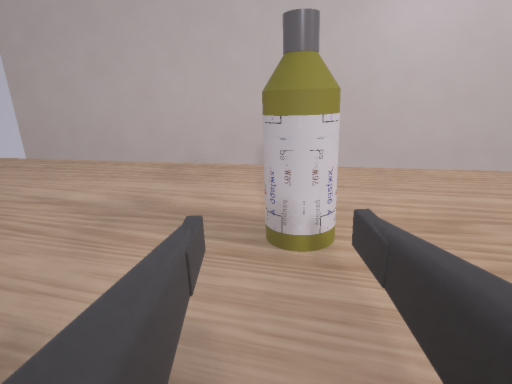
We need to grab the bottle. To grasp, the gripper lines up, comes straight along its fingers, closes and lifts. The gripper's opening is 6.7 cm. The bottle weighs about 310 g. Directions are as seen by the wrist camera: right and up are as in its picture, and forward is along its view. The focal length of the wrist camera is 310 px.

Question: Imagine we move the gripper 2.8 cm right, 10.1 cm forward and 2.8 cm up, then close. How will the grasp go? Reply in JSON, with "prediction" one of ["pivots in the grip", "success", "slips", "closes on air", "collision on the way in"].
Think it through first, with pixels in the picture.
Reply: Open fingertips: (262, 179) and (348, 176)
Their height above the table: 6.2 cm
Way in: clear.
The fingers overlap it by 0.3 cm from their tips.
They meet a corner or a slope.
That's too steep for friction to hold.
Answer: {"prediction": "slips"}

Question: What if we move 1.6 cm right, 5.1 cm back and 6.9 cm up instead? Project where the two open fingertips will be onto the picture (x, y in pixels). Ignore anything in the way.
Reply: (229, 18) and (460, 11)

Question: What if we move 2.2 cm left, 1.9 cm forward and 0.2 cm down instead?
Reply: (167, 232) and (298, 227)
